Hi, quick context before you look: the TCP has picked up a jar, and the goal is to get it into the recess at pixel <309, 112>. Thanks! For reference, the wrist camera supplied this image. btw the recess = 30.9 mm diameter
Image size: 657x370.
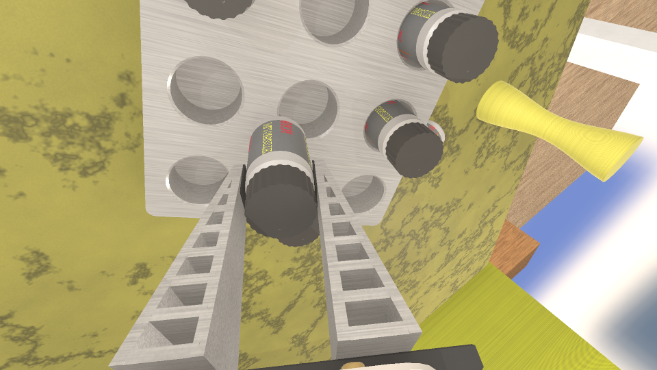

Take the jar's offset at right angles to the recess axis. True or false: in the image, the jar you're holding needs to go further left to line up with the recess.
False

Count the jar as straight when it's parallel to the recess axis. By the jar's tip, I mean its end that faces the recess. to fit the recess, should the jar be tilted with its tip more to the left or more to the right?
left

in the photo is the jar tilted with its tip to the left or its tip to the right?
right

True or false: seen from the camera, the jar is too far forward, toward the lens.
False
